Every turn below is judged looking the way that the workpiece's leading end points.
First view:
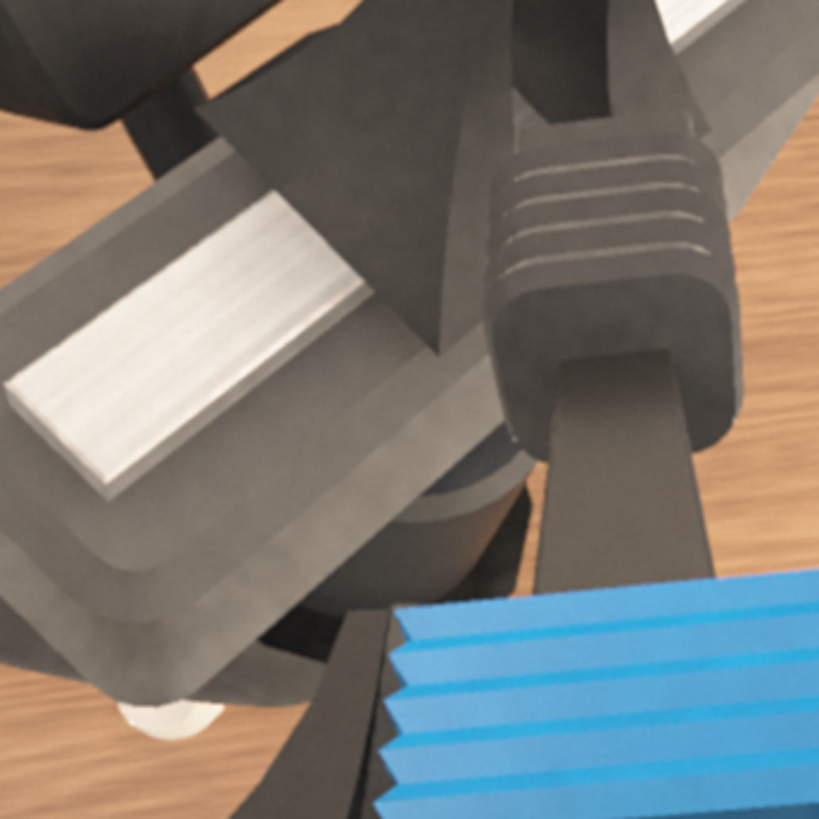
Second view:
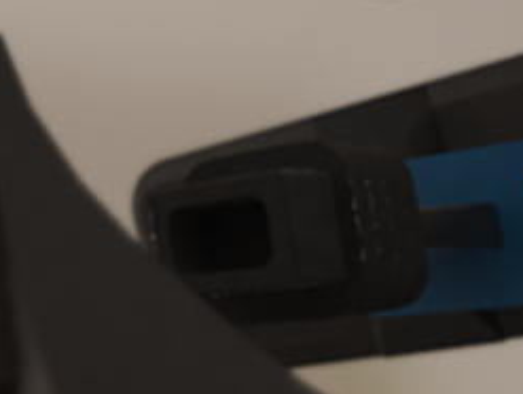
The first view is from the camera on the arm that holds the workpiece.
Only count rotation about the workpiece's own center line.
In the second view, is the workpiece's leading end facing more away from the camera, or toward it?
Toward
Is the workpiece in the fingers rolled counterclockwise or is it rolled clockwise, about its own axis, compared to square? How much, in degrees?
Counterclockwise, 5 degrees
